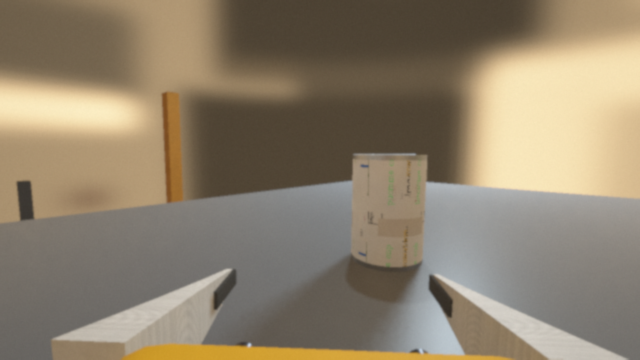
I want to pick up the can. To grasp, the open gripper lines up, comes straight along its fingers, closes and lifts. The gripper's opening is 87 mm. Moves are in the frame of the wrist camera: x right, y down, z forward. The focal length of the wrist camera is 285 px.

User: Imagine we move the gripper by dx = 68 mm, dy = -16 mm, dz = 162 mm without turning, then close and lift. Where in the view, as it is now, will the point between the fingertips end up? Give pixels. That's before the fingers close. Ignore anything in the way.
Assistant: [391, 208]

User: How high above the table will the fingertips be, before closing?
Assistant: 55 mm

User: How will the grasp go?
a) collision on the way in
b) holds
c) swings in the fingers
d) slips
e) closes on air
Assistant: b
